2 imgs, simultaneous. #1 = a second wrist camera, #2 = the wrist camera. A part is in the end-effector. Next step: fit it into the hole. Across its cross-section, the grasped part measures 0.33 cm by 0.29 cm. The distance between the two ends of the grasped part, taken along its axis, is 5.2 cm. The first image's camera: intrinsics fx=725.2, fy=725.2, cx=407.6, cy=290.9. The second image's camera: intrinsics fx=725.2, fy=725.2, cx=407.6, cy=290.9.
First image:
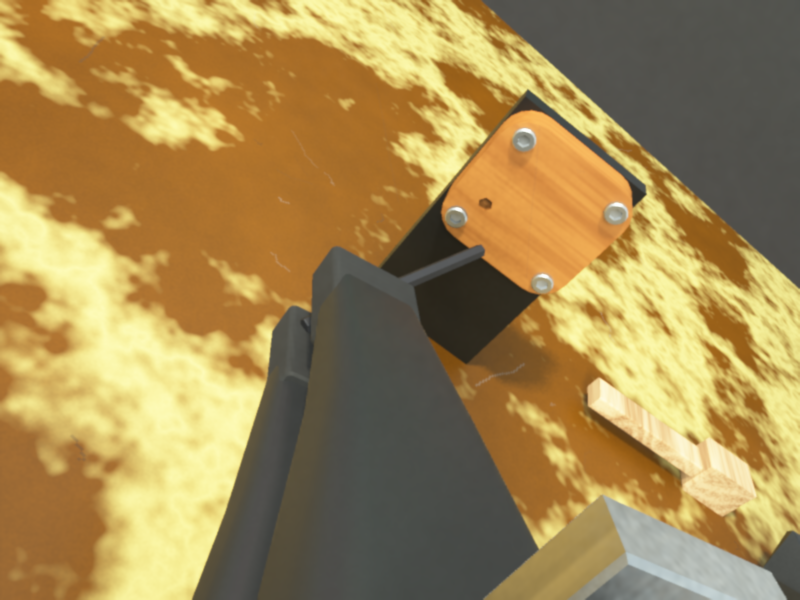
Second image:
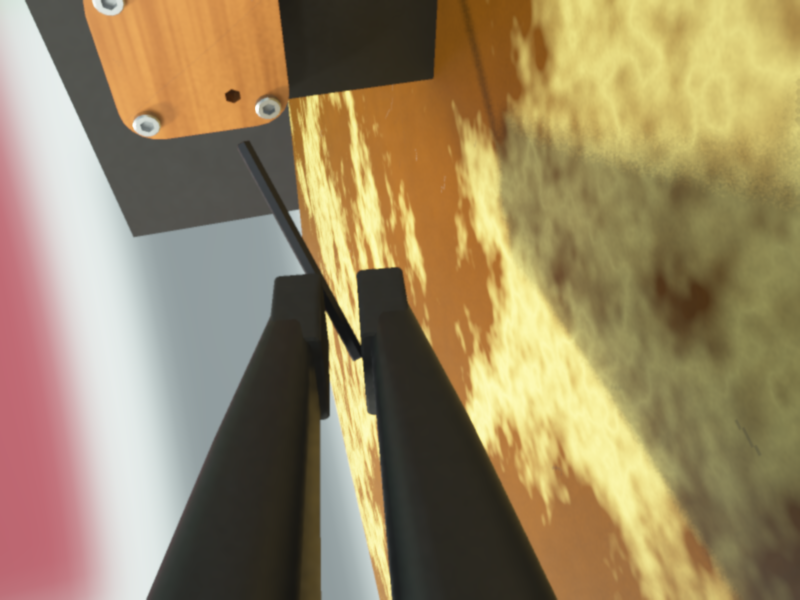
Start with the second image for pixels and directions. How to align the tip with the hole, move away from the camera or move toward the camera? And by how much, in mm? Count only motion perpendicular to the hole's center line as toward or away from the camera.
Away, 2.8 mm
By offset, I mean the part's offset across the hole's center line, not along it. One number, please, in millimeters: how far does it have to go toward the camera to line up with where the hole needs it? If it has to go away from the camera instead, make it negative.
-2.8 mm
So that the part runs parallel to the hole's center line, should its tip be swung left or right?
Right
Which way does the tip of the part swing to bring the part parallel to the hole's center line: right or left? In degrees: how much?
Right, 17 degrees
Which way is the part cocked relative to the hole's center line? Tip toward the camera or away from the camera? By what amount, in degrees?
Toward, 30 degrees
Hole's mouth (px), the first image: (485, 204)
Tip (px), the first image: (481, 250)
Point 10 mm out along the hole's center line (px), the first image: (479, 220)
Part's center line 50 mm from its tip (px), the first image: (313, 321)
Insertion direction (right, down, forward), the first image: [0.23, -0.52, 0.83]
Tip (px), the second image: (242, 144)
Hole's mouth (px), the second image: (232, 96)
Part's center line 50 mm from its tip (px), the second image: (354, 348)
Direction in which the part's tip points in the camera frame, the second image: [-0.49, -0.87, 0.10]
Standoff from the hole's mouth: 22.3 mm
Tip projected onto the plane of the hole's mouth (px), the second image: (231, 85)
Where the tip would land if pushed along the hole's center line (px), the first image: (493, 211)
